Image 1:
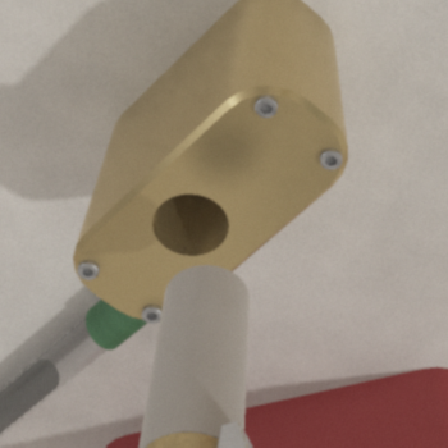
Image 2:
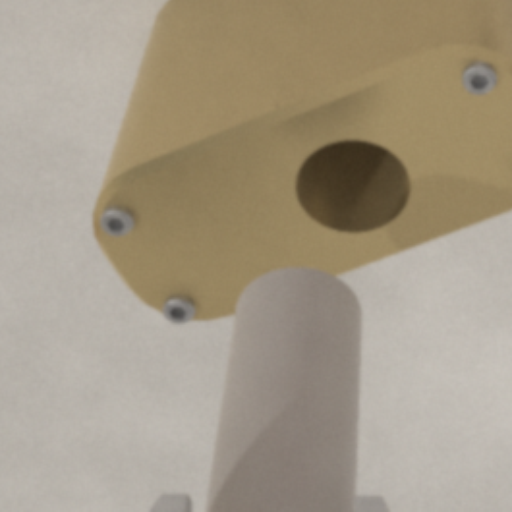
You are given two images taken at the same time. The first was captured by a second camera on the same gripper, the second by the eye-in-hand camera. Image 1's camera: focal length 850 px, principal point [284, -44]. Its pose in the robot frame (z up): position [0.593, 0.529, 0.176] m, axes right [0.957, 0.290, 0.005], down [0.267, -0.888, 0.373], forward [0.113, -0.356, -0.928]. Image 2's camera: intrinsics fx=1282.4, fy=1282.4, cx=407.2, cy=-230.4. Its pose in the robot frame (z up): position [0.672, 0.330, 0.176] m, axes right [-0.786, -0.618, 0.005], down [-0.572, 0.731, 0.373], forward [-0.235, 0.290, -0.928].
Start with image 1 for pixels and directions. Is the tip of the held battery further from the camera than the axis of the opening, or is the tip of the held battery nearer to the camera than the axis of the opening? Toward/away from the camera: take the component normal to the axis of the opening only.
Nearer

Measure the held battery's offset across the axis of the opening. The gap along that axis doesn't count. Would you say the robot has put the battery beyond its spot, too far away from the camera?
No
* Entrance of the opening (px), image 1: [190, 225]
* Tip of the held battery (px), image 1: [207, 297]
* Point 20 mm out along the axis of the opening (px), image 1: [179, 303]
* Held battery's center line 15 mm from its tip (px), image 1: [199, 370]
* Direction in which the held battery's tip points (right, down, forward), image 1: [-0.01, -0.37, 0.93]
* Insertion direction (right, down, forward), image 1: [-0.01, -0.37, 0.93]
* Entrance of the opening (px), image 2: [353, 187]
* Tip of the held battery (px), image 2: [299, 314]
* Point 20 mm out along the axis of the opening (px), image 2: [347, 306]
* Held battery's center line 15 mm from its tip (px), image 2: [288, 426]
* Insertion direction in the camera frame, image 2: [-0.01, -0.37, 0.93]
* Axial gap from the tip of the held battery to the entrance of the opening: 20.8 mm
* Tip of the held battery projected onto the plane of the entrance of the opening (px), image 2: [311, 189]
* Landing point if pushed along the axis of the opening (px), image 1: [215, 215]

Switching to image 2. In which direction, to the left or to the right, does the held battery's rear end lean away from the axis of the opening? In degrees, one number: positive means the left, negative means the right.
0

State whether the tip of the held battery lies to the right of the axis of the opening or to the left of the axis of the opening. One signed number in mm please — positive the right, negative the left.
-5.3
